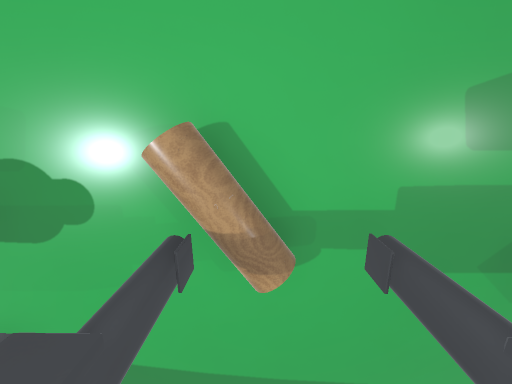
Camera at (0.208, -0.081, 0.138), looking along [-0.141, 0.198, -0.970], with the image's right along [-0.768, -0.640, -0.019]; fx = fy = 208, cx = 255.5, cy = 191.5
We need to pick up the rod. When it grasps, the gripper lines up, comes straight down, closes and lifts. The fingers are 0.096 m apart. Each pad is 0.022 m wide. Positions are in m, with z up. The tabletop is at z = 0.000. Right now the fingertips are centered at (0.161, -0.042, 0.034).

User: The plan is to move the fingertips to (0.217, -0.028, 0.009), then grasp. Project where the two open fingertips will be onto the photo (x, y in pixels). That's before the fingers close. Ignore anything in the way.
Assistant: (123, 196) and (271, 196)

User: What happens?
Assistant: It's held firmly, and lifts cleanly.

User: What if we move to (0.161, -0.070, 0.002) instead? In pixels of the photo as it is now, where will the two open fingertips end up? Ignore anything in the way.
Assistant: (230, 199) and (373, 198)

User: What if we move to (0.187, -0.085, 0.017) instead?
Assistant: (209, 160) and (377, 159)

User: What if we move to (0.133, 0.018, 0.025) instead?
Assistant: (179, 329) and (321, 330)
